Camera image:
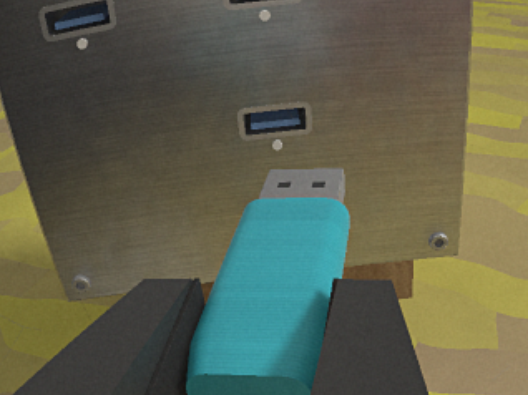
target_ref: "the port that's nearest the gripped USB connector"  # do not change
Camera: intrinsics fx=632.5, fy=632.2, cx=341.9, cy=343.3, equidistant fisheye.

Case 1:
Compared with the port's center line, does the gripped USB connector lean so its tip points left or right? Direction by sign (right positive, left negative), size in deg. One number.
+12

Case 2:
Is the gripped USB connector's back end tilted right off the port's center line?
no

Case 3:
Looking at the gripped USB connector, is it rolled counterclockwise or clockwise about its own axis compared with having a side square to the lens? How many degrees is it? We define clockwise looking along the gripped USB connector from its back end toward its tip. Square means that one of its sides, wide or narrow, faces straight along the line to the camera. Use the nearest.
19° counterclockwise

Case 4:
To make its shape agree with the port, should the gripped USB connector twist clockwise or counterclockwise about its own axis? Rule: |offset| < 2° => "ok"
ok

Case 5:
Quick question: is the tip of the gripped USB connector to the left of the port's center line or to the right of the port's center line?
right

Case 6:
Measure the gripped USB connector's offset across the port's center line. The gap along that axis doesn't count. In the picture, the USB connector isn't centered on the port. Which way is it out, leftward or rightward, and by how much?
Rightward, 4.1 mm

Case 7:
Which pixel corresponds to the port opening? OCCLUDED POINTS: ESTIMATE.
(275, 121)

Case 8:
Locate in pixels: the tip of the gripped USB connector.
(307, 180)

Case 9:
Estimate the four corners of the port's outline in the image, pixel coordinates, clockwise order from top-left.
(242, 113), (305, 107), (306, 128), (245, 135)

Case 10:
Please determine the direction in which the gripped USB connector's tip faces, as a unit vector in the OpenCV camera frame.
[0.09, -0.67, 0.74]

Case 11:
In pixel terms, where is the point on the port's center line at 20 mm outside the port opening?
(279, 164)

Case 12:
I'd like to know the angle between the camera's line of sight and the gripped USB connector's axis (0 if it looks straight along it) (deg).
28

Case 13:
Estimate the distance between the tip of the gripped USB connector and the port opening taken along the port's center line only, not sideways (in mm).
26.6

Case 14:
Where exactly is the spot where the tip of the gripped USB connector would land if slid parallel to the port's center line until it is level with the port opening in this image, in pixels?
(296, 120)

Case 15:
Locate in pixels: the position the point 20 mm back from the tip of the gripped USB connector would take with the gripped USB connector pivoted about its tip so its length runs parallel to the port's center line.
(319, 247)

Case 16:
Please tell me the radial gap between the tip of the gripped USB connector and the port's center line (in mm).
4.2
